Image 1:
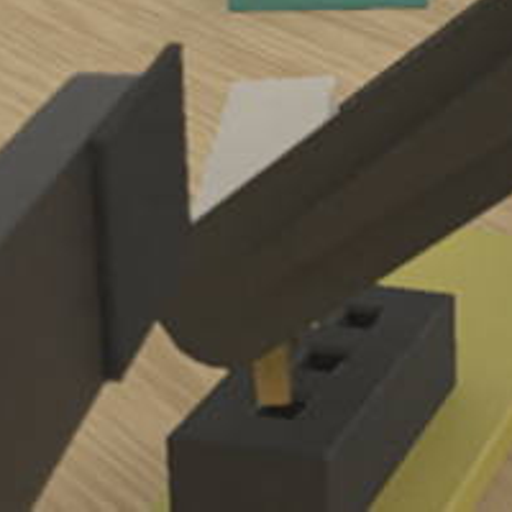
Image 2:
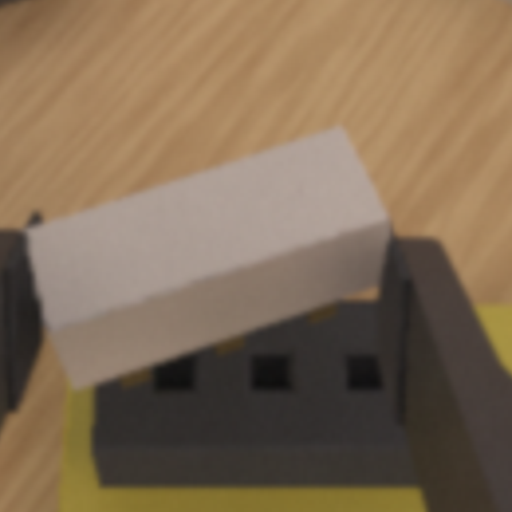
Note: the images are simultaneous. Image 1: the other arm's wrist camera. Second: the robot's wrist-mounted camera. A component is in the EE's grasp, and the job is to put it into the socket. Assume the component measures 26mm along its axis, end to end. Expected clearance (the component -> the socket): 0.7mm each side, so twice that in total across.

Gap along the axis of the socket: 5 mm
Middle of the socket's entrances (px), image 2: (269, 370)
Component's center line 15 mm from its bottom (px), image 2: (212, 277)
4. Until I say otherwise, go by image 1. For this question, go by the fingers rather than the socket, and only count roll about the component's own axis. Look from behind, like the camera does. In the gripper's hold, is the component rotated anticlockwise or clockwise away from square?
It's rotated anticlockwise by 20 degrees.
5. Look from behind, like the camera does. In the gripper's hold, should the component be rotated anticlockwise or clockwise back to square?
It should be rotated clockwise by 20 degrees.
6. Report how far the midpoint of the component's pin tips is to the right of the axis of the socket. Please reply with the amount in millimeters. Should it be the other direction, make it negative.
-4
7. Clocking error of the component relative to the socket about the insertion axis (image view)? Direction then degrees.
CCW 18 deg
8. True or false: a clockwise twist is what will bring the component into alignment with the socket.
True
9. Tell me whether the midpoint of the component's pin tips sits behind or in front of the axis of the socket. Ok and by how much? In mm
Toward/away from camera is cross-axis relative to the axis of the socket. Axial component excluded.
4 mm in front
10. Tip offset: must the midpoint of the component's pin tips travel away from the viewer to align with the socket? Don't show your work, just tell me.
Yes
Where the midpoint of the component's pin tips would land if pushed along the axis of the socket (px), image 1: (288, 376)
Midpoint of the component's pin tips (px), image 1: (287, 339)
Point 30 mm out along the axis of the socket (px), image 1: (312, 130)
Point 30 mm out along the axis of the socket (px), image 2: (277, 248)
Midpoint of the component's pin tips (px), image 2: (226, 338)
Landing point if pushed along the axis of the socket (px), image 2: (226, 356)
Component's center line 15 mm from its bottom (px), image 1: (275, 229)
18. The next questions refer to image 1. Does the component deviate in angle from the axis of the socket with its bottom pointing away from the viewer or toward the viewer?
Away
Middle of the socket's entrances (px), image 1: (320, 358)
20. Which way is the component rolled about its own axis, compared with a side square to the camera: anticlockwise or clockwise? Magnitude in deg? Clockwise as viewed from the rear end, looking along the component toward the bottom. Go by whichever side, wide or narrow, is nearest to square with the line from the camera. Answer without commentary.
9 deg clockwise
